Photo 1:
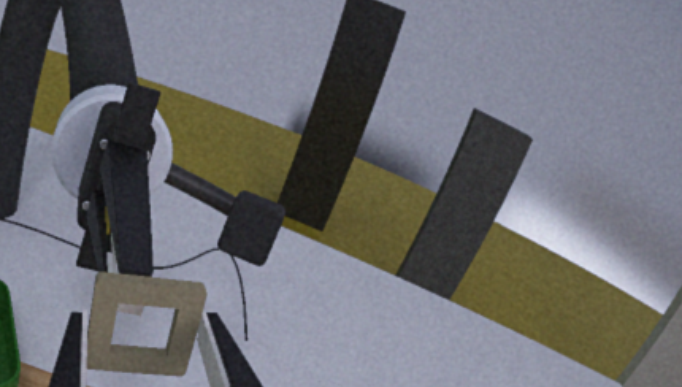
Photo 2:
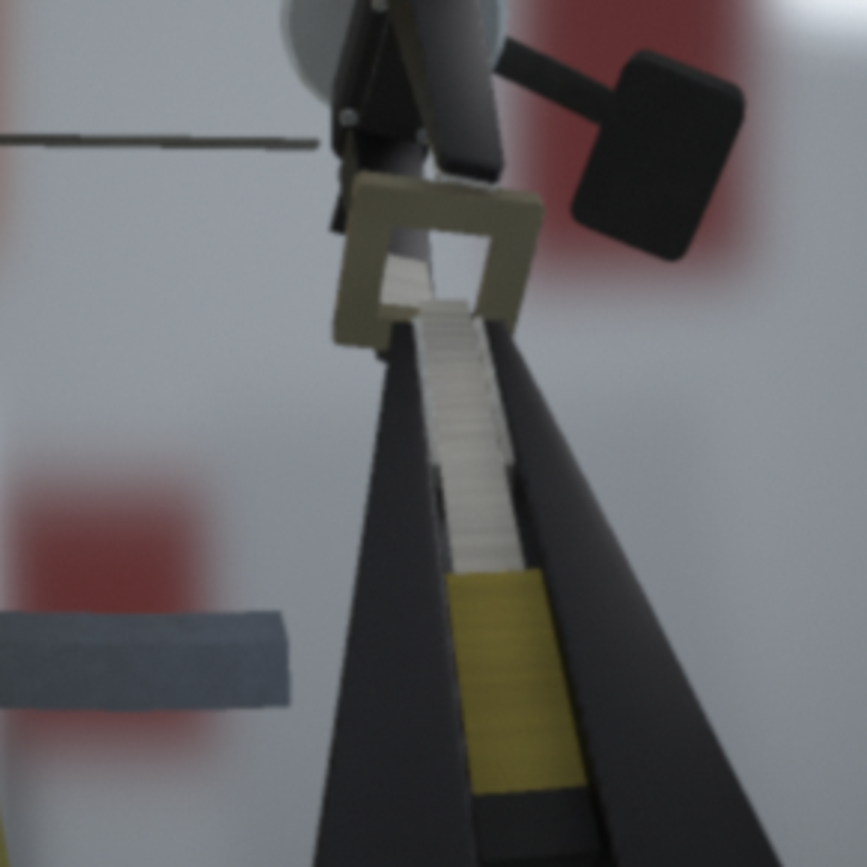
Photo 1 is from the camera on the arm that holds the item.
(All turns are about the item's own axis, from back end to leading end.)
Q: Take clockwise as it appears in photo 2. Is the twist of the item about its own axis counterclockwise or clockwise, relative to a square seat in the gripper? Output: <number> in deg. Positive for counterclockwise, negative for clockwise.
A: 6
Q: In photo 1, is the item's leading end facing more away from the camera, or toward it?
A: away
